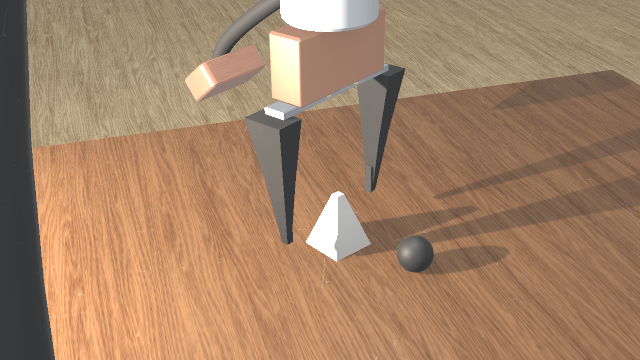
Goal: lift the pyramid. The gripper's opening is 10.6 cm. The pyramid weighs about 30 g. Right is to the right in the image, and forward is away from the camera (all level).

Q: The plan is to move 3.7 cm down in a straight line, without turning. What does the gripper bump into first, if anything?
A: The table
